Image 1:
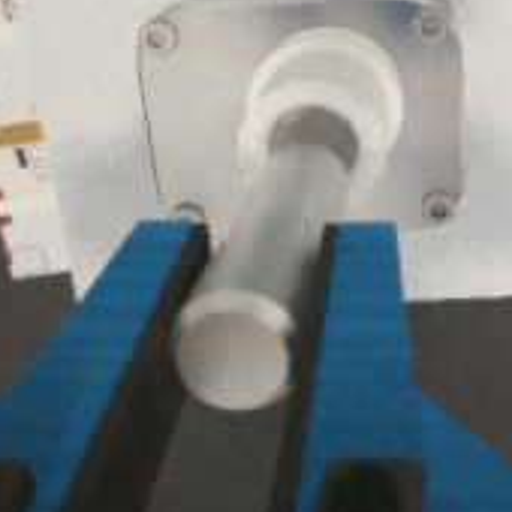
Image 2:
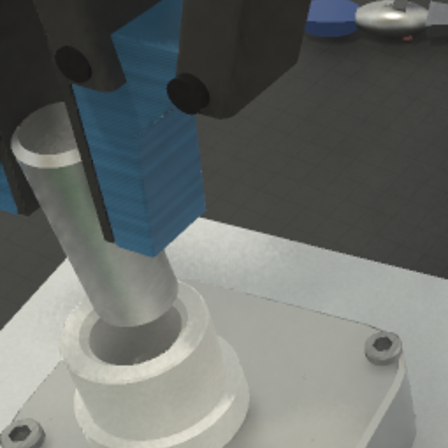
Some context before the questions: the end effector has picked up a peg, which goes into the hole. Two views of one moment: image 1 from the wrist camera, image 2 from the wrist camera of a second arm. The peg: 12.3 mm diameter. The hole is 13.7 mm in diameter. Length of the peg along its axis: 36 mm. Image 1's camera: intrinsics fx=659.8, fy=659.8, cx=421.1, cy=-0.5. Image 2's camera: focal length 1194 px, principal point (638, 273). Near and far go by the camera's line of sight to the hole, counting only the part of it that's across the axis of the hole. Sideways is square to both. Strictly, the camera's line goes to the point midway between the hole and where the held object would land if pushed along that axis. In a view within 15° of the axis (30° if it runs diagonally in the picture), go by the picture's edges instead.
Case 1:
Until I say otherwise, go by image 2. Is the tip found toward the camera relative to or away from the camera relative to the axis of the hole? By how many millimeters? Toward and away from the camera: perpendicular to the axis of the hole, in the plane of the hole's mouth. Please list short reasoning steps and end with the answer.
Image 2: tip at (138, 299), hole at (133, 326)
Image 1: tip at (307, 180), hole at (311, 152)
Let g be the gap along the axis, d the offset away from image 2's camera, and s the offset to the right in image 2
s ≈ 2.1 mm
In image 2 it looks 3.6 mm out along the axis: 0.71 g + 0.7 d - 0.01 s = 3.6
In image 1 it looks 0.6 mm across the axis (right is positive): 0.94 d - 0.35 s = 0.6
Solving: g = 3.7 mm, d = 1.4 mm
Answer: 1.4 mm away
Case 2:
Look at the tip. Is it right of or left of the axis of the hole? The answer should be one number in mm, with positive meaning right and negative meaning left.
2.1
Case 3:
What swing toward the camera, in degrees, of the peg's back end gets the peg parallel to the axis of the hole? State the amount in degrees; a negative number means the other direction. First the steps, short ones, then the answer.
If it were straight, the peg would be seen about 46° from end-on
It's seen about 43° from end-on
Its back end leans 46 - 43 = 3° toward the camera, so its tip points away from the camera
Answer: -3
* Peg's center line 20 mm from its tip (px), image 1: (273, 260)
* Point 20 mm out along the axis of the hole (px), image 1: (285, 232)
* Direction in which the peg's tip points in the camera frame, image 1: [0.02, -0.18, 0.98]
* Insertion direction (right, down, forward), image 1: [-0.01, -0.25, 0.97]
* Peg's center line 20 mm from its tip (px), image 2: (96, 210)
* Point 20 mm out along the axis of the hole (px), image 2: (94, 232)
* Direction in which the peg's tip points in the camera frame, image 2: [-0.03, 0.64, 0.77]
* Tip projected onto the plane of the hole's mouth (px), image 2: (144, 315)
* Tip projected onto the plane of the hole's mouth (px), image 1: (311, 167)
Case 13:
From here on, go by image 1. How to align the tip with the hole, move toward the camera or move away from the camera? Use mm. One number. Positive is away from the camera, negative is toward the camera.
-2.5
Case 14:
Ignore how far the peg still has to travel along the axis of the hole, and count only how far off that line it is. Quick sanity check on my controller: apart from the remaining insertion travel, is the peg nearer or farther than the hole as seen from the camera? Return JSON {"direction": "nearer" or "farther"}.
{"direction": "farther"}
